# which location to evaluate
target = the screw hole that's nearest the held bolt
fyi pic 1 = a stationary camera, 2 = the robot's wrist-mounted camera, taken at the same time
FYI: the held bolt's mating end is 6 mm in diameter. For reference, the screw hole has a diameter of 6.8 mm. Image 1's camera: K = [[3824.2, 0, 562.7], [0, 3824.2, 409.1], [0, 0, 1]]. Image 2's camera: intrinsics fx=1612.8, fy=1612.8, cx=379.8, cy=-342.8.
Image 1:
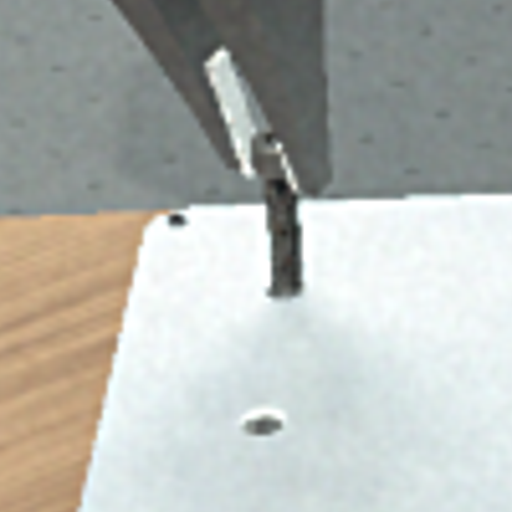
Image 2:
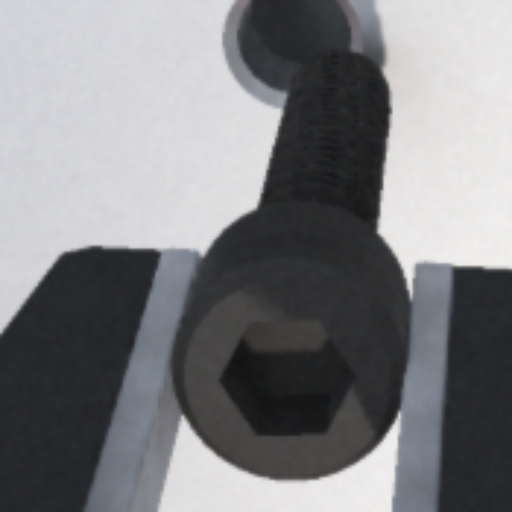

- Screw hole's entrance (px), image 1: [284, 287]
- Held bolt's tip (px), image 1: [288, 284]
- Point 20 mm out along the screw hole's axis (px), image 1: [273, 187]
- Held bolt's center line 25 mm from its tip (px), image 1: [278, 159]
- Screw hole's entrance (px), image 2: [292, 42]
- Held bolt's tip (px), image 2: [340, 97]
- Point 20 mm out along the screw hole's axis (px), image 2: [231, 188]
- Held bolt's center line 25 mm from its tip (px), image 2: [297, 322]
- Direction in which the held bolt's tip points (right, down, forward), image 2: [0.05, -0.10, 0.99]
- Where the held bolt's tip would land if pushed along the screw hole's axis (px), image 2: [345, 81]
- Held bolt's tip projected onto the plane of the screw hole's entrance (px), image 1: [290, 297]
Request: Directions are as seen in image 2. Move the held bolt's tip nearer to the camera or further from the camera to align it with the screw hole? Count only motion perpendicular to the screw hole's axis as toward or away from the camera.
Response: Nearer
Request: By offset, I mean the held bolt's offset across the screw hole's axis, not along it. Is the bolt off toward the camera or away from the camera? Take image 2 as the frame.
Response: away from the camera
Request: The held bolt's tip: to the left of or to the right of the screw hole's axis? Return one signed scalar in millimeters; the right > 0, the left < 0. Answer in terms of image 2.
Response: +4
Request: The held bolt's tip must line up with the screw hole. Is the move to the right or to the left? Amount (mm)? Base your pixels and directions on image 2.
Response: Left, 4 mm
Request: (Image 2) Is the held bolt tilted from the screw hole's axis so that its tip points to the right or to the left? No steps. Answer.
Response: Left
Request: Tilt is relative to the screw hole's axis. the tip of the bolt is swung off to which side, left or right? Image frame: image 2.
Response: left
